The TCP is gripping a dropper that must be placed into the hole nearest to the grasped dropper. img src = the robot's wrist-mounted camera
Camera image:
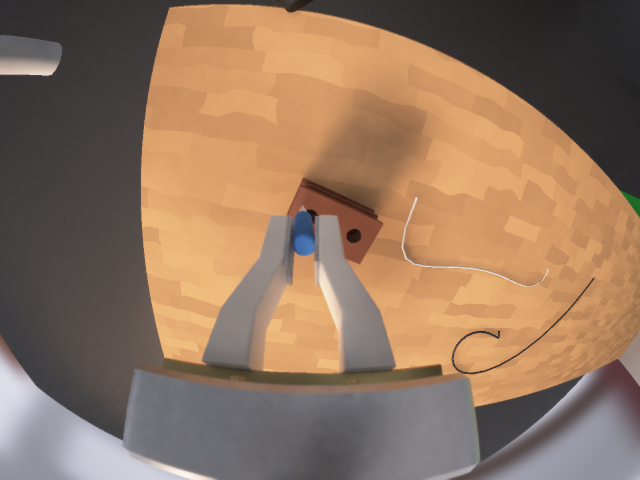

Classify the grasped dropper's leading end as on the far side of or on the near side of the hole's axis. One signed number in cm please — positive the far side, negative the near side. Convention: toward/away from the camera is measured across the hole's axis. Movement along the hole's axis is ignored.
-0.78
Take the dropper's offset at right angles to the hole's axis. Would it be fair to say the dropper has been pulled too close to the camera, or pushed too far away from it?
pulled
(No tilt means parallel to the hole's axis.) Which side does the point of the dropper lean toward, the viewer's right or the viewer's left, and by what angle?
The viewer's left, 3°
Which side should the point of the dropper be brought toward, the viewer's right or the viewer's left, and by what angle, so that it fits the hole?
The viewer's right, 3°
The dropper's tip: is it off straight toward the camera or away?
Away, by 3°.
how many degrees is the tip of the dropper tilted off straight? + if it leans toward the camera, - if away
-3°
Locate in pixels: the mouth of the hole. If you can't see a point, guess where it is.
(309, 217)
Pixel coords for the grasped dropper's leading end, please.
(302, 206)
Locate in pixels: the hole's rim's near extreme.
(310, 209)
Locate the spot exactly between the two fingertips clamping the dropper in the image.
(304, 229)
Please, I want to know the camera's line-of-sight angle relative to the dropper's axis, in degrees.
14°
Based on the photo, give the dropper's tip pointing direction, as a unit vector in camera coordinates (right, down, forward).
[-0.08, -0.37, 0.93]
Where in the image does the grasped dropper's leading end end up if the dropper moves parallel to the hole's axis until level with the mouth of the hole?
(302, 205)
